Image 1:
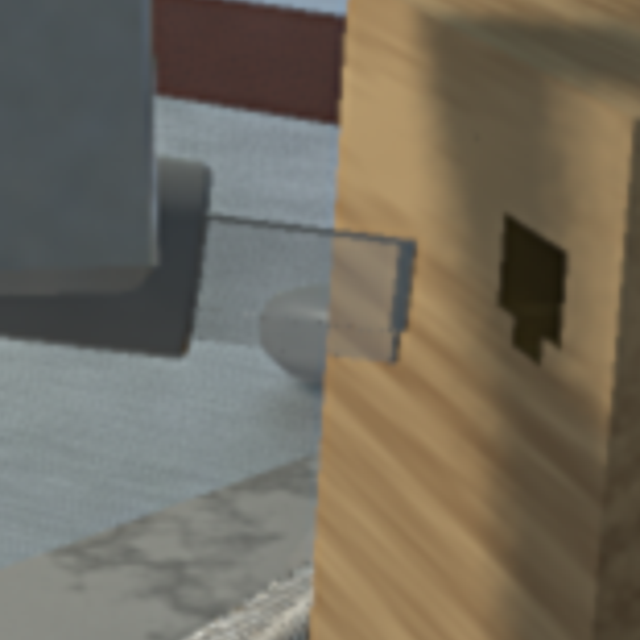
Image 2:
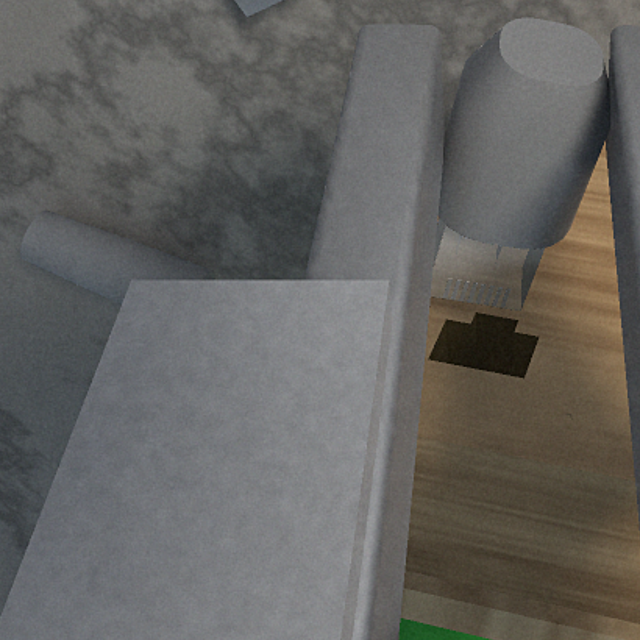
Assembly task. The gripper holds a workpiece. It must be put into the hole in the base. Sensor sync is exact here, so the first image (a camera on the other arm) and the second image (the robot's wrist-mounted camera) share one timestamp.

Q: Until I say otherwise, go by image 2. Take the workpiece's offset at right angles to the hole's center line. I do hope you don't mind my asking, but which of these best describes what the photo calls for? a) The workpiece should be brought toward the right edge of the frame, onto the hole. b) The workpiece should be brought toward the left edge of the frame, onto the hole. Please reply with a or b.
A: a
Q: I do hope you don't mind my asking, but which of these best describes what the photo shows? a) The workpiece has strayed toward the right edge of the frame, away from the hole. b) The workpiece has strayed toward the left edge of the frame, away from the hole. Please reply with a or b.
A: b
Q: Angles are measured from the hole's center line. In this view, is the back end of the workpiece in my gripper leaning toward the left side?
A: No
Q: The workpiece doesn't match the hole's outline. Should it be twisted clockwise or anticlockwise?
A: clockwise
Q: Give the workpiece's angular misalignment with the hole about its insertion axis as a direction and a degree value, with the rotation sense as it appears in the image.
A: anticlockwise 14.9 deg
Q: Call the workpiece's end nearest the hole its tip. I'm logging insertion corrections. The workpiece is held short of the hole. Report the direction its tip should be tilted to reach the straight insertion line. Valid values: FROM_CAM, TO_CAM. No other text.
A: TO_CAM
